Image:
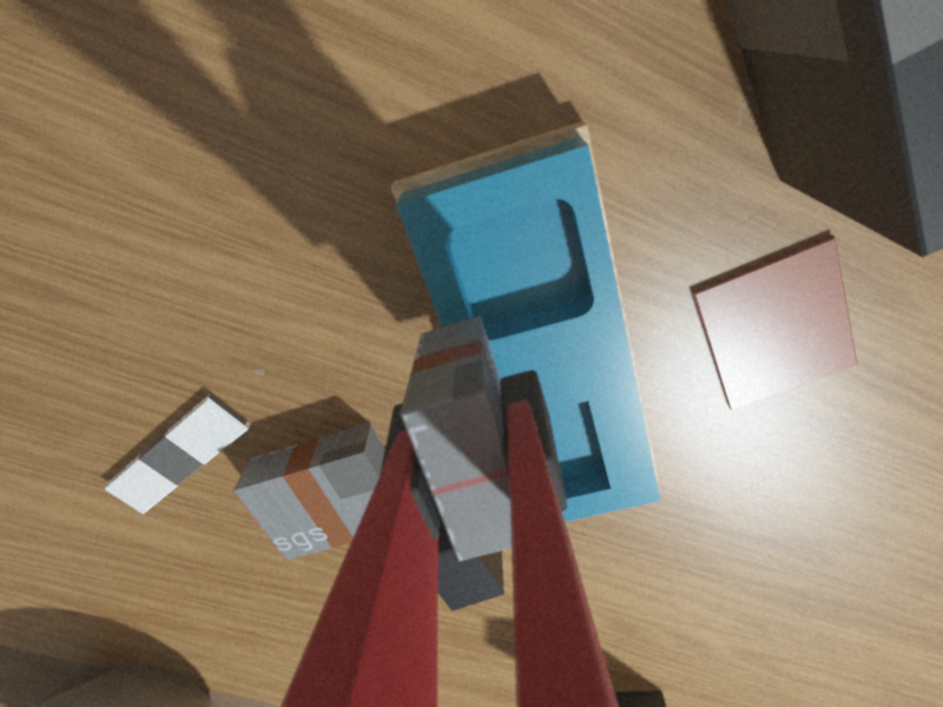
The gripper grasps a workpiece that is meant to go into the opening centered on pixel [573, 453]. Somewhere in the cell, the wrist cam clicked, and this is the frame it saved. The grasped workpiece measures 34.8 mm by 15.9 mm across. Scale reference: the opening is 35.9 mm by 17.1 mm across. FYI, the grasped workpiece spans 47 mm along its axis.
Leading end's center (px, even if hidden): (470, 384)
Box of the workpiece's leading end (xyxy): [423, 317, 515, 445]
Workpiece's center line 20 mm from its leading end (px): (470, 417)
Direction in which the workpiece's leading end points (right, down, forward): [0.00, -0.34, 0.94]
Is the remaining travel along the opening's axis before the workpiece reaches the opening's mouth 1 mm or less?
No
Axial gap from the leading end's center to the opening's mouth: 10.2 mm
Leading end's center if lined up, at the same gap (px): (578, 475)
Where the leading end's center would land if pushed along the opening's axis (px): (470, 364)
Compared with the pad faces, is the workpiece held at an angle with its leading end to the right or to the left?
Left
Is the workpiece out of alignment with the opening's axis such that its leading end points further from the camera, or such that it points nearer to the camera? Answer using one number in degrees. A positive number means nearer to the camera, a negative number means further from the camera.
-10
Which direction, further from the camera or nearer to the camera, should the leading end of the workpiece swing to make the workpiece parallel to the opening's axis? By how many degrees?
10° nearer
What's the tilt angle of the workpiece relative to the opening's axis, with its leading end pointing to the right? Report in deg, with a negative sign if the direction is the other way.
-1
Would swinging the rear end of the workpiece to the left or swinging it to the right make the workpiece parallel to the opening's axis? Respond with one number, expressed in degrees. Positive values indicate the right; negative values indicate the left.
-1
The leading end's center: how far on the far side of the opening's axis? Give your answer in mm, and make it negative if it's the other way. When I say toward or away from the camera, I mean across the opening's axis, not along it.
-36.4
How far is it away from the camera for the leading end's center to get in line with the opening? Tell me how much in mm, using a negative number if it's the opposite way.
36.4
